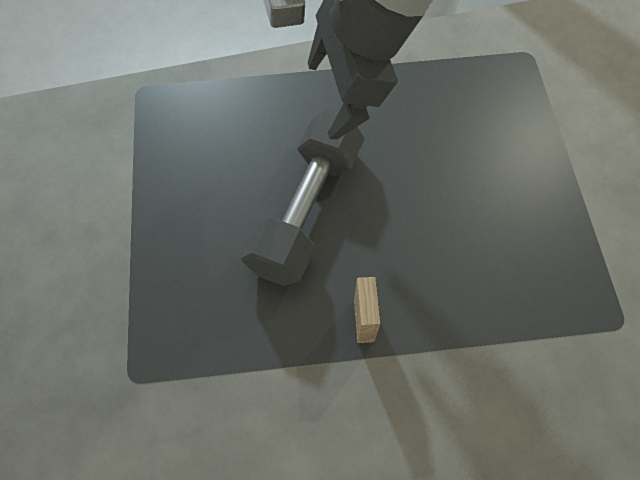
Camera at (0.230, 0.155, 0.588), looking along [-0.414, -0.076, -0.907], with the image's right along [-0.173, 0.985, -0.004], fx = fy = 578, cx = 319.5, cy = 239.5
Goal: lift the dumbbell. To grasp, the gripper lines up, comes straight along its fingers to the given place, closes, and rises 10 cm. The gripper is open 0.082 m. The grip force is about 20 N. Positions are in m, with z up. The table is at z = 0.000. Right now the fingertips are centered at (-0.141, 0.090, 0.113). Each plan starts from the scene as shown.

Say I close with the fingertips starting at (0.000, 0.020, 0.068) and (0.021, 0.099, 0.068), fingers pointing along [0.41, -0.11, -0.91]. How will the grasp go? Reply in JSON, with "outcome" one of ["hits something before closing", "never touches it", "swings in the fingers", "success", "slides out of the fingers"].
{"outcome": "never touches it"}

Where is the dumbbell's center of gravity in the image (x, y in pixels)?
(305, 195)

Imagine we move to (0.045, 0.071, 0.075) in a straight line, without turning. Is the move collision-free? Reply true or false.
true

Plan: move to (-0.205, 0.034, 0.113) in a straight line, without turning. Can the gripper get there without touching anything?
Yes

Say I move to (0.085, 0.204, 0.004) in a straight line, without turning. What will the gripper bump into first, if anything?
The tall block

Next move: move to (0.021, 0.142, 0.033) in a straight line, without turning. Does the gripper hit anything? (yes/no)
yes
